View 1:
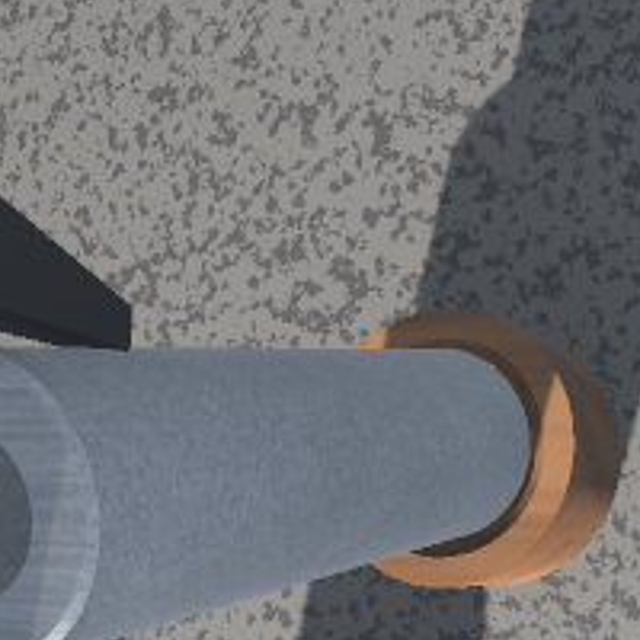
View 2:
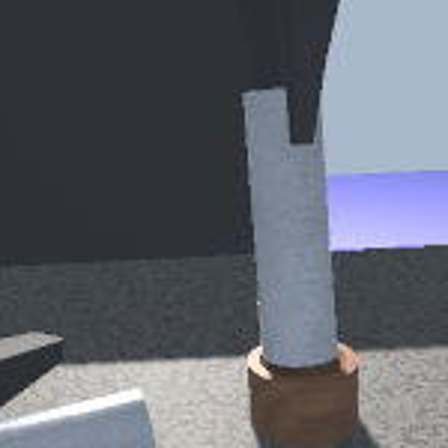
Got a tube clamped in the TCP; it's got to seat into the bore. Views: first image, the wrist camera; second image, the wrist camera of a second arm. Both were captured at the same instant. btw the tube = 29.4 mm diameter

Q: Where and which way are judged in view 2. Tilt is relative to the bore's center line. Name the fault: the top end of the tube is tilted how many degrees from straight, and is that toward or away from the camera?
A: 7 degrees away from the camera

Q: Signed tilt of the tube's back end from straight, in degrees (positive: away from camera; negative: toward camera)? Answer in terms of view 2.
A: +7°

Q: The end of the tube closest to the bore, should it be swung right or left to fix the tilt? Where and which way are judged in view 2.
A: It should be swung left.

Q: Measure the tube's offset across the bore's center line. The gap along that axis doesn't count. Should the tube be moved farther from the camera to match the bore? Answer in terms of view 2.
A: Yes
